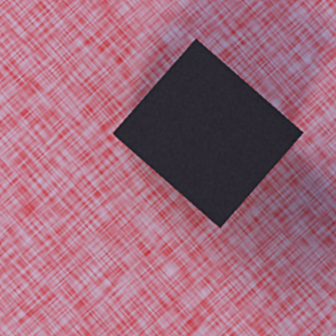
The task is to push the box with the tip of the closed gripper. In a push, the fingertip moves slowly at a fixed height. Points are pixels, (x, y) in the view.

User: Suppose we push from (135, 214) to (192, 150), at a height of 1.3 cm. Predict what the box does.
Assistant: It slides along with almost no turn.
